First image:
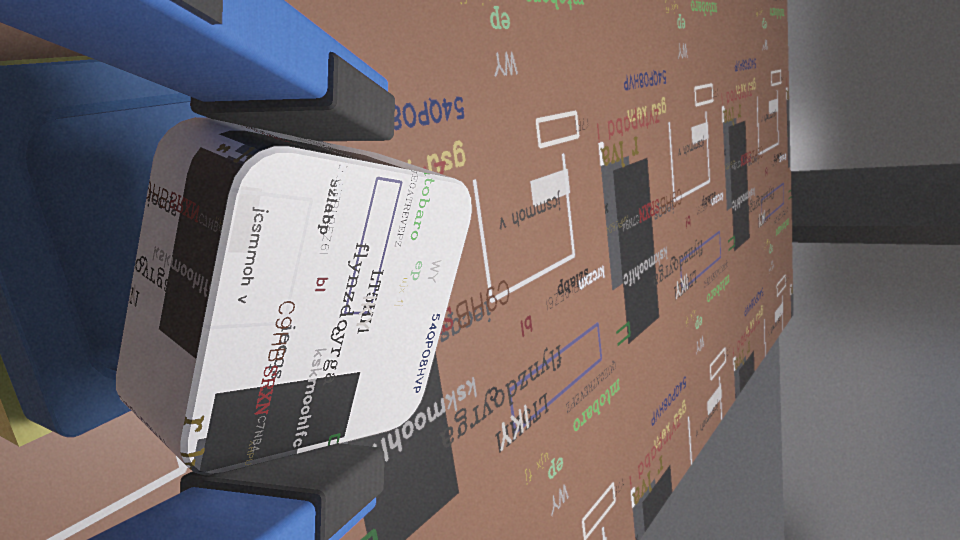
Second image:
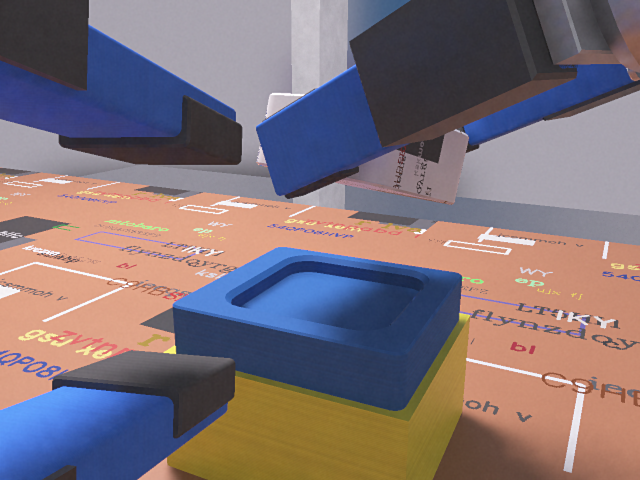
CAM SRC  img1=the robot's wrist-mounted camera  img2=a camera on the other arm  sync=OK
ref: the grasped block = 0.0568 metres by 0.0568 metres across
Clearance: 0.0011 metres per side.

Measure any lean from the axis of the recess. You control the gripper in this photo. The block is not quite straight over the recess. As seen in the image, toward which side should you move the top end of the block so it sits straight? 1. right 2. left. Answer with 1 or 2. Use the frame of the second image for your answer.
2
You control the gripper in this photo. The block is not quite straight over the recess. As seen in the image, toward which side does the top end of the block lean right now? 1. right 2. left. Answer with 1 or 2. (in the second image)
1
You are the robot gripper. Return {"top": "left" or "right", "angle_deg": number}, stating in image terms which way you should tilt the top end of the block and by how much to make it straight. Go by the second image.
{"top": "left", "angle_deg": 11}
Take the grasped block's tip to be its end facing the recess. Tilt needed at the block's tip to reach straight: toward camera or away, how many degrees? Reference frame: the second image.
Away, 12°
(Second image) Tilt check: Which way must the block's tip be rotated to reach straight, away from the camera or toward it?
The tip must be rotated 12° away from the camera.
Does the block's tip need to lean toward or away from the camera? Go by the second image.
It needs to lean away from the camera.
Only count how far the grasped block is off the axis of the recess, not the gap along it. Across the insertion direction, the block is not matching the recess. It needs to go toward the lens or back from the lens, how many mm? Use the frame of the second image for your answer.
Toward the lens, 5.1 mm.
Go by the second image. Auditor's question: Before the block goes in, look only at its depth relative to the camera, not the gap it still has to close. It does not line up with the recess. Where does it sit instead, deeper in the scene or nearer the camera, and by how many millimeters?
Deeper in the scene, 5.1 mm
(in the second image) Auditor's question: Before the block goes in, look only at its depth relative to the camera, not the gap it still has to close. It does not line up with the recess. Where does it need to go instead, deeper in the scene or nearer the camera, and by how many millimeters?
Nearer the camera, 5.1 mm
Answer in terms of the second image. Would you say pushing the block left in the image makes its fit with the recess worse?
No
